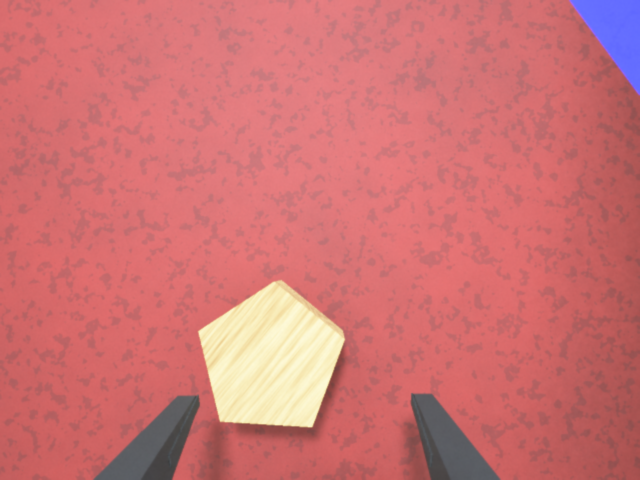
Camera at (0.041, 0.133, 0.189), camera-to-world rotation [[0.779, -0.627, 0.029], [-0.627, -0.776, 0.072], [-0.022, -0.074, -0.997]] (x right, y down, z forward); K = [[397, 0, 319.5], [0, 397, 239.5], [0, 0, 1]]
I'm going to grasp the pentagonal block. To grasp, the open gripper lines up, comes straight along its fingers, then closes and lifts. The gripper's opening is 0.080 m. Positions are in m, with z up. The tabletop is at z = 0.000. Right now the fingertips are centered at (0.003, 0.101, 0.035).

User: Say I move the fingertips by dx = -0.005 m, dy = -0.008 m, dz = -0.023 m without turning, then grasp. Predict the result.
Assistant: A finger catches its edge, and pushes it aside.

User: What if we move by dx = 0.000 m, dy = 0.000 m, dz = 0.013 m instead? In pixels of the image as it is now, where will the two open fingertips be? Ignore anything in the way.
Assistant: (187, 412) and (418, 410)

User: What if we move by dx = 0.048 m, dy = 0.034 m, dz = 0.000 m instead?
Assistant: (243, 249) and (449, 246)

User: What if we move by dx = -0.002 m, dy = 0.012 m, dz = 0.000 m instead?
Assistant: (177, 377) and (386, 375)
